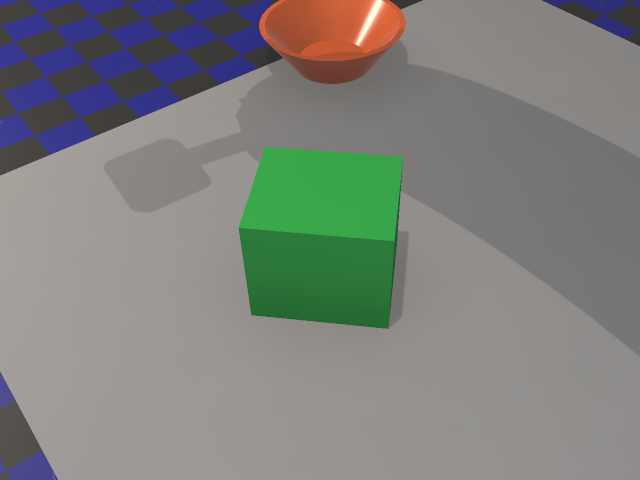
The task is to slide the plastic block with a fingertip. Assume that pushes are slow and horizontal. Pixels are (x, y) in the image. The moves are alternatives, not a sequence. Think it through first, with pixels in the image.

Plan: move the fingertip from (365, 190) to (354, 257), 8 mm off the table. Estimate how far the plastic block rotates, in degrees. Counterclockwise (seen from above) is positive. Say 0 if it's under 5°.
Center of mass: (326, 237)
Looking along the push, its line passes 12 mm left of the center of mass.
Pushing on the left turns it clockwise.
Answer: -39

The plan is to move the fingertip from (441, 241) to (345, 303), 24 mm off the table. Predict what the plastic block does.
Center of mass: (326, 237)
Looking along the push, its line passes 32 mm left of the center of mass.
Pushing on the left turns it clockwise.
Answer: It slides, and turns clockwise by about 35° (seen from above).
